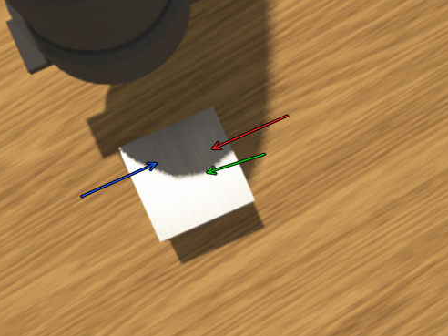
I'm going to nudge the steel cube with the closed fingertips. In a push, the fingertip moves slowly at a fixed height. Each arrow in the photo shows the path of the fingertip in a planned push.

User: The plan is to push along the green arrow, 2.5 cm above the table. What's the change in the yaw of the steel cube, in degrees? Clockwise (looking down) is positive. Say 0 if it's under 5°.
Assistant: 0
